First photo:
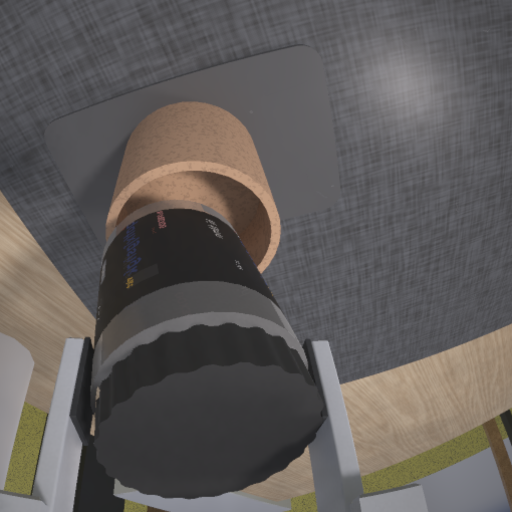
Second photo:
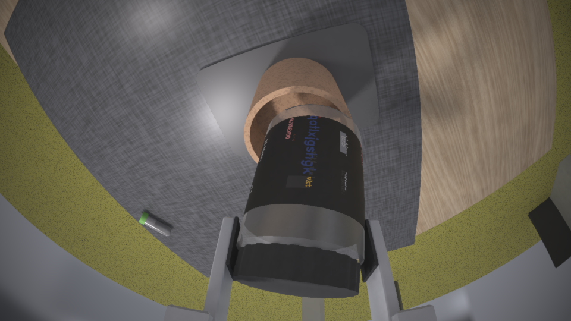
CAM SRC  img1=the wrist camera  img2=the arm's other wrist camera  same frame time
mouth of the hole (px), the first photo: [193, 239]
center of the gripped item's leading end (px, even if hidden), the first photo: [172, 264]
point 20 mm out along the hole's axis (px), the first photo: [194, 274]
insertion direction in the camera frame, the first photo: [0.03, -0.62, 0.78]
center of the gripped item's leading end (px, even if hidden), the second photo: [313, 139]
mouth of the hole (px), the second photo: [299, 138]
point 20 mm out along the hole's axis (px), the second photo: [300, 158]
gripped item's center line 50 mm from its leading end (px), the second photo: [304, 218]
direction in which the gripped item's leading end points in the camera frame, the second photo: [0.16, -0.78, 0.61]
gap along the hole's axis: 8.4 mm
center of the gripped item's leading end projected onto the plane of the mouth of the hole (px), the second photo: [312, 131]
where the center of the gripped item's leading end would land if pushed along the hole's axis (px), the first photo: [173, 250]

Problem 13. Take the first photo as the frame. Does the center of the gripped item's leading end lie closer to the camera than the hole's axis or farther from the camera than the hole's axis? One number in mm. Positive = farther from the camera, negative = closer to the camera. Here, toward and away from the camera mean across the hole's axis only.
5.4

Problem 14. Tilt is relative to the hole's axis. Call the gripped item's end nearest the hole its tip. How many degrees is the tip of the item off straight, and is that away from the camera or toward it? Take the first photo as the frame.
13°, away from the camera

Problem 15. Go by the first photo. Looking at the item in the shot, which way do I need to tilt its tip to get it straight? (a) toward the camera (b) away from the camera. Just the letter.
a

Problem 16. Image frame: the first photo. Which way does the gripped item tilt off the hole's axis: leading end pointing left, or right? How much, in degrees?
left, 8°

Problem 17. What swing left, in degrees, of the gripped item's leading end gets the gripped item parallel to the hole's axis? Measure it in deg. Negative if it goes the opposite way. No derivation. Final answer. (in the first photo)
-8

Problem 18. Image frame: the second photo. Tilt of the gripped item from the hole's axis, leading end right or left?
right

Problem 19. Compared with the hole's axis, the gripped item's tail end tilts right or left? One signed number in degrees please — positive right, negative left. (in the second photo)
-9
